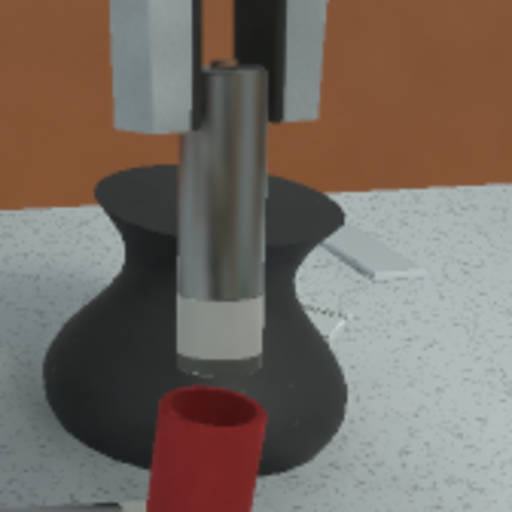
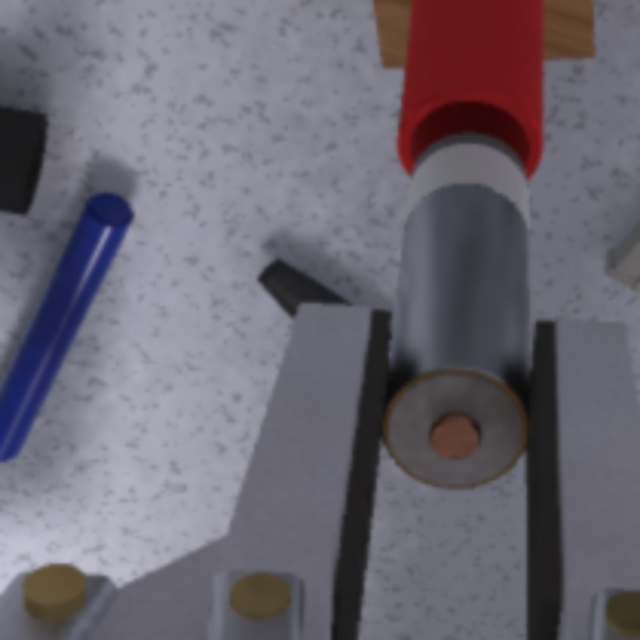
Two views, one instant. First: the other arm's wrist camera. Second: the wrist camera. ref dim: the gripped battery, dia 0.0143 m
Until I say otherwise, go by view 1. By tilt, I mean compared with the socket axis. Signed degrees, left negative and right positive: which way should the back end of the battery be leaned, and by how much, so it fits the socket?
+7°
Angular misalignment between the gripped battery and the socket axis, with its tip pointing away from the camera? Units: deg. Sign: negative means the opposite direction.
-9
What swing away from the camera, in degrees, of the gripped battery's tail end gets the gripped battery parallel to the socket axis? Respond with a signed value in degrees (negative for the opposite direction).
-9
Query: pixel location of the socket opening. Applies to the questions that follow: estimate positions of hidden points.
(213, 407)
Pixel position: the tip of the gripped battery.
(219, 367)
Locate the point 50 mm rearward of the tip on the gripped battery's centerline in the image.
(223, 68)
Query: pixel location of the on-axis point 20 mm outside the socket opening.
(229, 299)
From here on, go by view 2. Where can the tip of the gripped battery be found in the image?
(469, 184)
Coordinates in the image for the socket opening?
(470, 148)
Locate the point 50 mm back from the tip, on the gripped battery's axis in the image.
(455, 431)
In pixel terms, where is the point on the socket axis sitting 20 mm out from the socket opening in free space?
(463, 255)
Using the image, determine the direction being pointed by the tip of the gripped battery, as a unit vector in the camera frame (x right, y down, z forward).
[-0.05, -0.39, 0.92]
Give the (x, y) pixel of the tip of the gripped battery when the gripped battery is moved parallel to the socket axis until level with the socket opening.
(471, 147)
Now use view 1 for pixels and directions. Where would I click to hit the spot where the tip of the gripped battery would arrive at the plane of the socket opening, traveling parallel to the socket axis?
(213, 406)
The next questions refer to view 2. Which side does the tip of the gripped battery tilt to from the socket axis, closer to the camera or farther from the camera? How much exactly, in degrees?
farther, 11°
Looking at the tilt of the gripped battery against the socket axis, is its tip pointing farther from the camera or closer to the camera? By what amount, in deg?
farther, 11°
